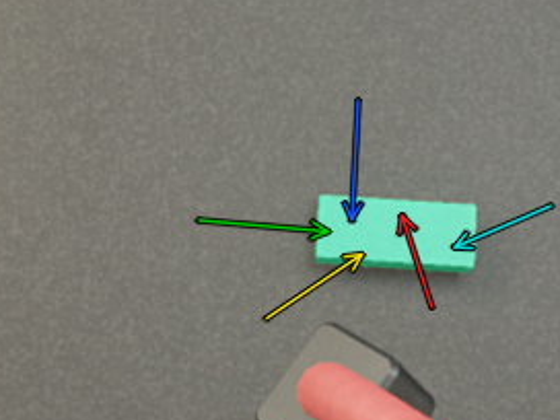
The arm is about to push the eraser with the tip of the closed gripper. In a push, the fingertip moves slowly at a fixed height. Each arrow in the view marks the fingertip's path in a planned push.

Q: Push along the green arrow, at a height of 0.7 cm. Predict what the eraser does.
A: It slides along with almost no turn.
